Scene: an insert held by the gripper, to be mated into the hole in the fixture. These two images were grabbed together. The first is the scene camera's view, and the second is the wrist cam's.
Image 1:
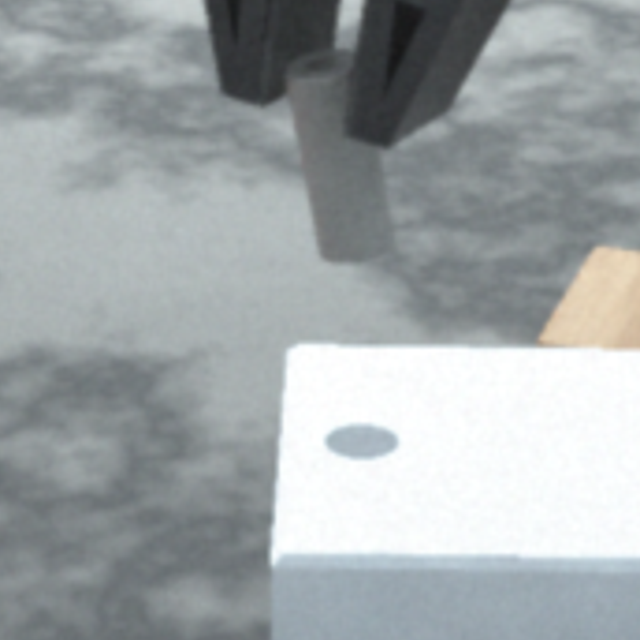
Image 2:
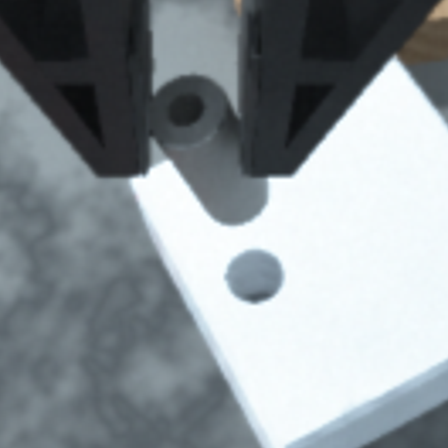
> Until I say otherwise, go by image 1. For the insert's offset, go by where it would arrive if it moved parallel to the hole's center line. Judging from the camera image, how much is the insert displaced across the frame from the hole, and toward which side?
1 mm toward the left

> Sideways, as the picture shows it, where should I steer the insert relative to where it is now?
Further right

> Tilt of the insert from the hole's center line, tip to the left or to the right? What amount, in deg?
10.2 degrees right

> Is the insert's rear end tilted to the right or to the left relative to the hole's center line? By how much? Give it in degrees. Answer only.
10.2 degrees left

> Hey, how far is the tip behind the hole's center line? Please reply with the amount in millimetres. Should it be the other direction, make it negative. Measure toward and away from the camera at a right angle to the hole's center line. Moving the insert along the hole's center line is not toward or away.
1
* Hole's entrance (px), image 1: (361, 441)
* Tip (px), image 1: (357, 246)
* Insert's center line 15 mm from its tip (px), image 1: (336, 136)
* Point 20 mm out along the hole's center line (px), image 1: (363, 304)
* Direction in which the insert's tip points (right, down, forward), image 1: [0.17, 0.83, 0.53]
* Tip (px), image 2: (235, 193)
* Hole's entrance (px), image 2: (254, 275)
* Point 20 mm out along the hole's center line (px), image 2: (246, 220)
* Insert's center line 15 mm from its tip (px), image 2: (207, 146)
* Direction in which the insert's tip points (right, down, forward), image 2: [0.27, 0.20, 0.94]
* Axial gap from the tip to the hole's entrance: 28 mm
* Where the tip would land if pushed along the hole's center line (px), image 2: (248, 274)
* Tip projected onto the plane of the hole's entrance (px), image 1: (355, 438)

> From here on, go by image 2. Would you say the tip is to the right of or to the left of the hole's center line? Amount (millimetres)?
1 mm left

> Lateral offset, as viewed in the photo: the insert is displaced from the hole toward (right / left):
Left
